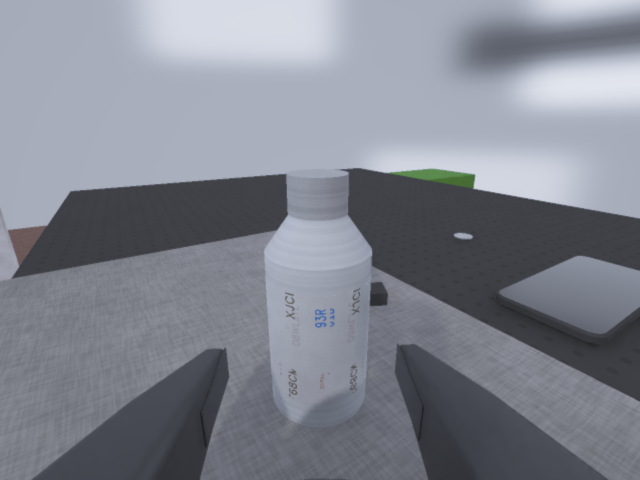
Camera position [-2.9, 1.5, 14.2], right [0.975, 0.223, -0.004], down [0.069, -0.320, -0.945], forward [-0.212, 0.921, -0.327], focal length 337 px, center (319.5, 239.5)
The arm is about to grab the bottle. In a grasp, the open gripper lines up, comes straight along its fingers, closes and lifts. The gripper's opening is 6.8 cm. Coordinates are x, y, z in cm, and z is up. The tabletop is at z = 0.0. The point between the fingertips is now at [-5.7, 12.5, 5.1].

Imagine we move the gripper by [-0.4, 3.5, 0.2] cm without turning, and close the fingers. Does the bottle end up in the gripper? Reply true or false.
true

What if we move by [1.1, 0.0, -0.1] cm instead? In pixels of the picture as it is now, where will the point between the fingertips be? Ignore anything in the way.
[339, 367]

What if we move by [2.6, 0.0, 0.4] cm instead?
[378, 362]

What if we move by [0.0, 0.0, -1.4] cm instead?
[312, 388]

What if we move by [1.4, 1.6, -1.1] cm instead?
[352, 362]

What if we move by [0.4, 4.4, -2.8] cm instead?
[339, 351]

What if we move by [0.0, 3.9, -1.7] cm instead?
[330, 339]

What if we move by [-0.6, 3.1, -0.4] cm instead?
[315, 323]

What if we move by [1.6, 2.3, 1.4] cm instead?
[359, 305]
